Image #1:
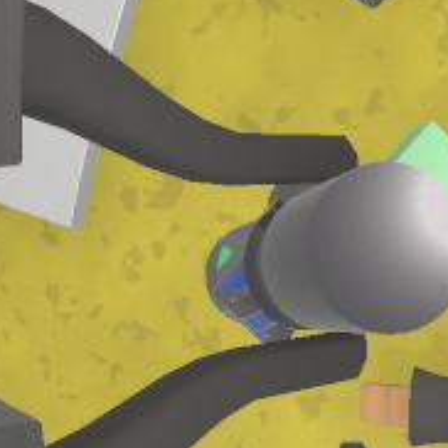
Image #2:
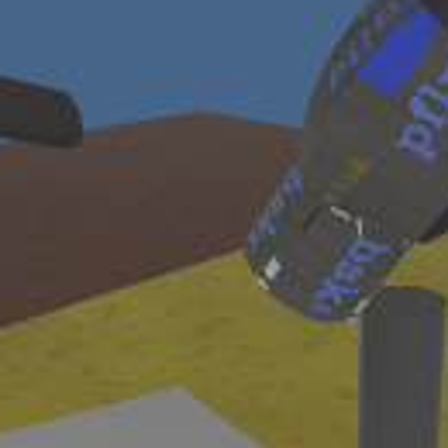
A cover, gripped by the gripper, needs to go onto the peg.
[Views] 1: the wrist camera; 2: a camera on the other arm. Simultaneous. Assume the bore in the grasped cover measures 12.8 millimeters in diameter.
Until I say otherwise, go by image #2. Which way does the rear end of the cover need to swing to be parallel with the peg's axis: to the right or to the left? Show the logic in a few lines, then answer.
Leading end at (304, 274)
30 mm back along its center line: (427, 101)
If it were straight, that would be at (304, 43)
The difference has a component of 123.8 px to the right
At about 8.28 px/mm, that's 123.8 / 8.28 = 15.0 mm
Its rear end leans asin(15.0 / 30) = 30° that way, so its leading end points to the left
Answer: Left
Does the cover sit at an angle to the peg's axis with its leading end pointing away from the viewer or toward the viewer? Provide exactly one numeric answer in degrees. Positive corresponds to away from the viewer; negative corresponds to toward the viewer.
18
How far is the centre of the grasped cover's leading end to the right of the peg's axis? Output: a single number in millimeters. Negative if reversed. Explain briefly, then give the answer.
Leading end at (304, 274), peg at (404, 299)
Gap along the axis ≈ 5.1 mm
Pushed straight on, it lands at (305, 310)
Its miss has a component of 98.8 px to the left
Scale that way ≈ 7.18 px/mm
Offset = 98.8 / 7.18 = 13.8 mm
Answer: -13.8
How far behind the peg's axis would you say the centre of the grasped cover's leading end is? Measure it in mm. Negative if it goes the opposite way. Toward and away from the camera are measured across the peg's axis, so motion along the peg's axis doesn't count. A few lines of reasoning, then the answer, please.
Image #2: leading end at (304, 274), peg at (404, 299)
Image #1: leading end at (252, 275), peg at (297, 208)
Let g be the gap along the axis, d the offset away from image #2's camera, and s the offset to the right in image #2
s ≈ -13.8 mm
In image #2 it looks 2.9 mm out along the axis: 0.94 g + 0.34 d + 0.02 s = 2.9
In image #1 it looks 12.5 mm across the axis (down is positive): -0.77 d - 0.63 s = 12.5
Solving: g = 5.2 mm, d = -4.9 mm
Answer: -4.9
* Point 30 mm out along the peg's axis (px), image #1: (235, 207)
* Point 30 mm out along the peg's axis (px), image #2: (412, 83)
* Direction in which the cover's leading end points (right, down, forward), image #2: [-0.54, 0.65, 0.54]
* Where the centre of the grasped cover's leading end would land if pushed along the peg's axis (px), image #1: (262, 274)
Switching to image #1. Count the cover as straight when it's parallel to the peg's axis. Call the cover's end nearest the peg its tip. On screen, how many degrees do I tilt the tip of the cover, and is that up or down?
3°, up
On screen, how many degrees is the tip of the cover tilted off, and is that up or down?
3°, down
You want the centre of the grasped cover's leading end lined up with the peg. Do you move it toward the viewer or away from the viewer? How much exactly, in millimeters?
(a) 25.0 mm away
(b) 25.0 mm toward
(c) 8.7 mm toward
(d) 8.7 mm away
c
